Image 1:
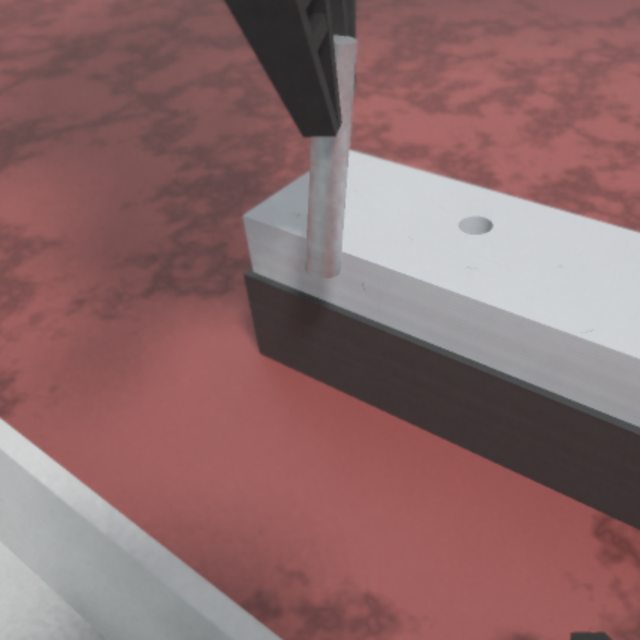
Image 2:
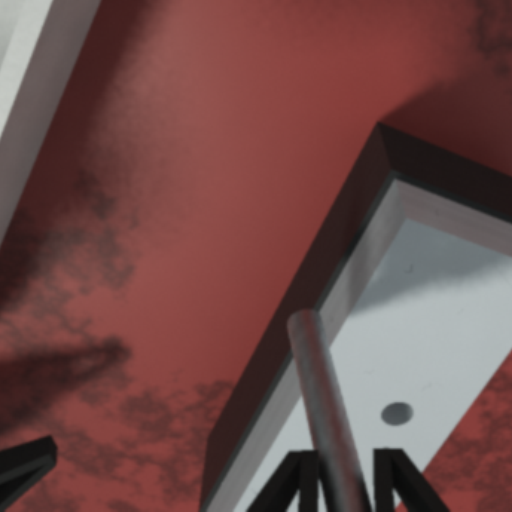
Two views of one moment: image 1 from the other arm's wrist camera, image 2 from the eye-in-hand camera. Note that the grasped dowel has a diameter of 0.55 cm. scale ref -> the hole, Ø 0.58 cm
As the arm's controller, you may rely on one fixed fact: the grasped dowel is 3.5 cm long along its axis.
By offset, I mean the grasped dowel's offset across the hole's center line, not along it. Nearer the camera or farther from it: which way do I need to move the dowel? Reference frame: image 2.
Farther from it.
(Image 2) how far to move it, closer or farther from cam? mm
farther, 24 mm
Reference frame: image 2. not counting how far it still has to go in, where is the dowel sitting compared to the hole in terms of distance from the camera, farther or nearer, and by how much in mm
nearer, 24 mm
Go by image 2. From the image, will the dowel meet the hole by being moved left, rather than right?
No
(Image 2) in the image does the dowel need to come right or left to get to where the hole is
right
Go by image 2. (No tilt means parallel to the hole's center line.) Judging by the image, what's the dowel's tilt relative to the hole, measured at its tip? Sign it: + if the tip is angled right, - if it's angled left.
-7.9°
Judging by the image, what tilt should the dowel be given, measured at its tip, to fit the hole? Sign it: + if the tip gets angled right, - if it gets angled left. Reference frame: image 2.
7.9°
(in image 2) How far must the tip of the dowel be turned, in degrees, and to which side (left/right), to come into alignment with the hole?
7.9 degrees, right
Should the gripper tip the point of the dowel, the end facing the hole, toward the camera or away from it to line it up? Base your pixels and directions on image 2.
Away from it
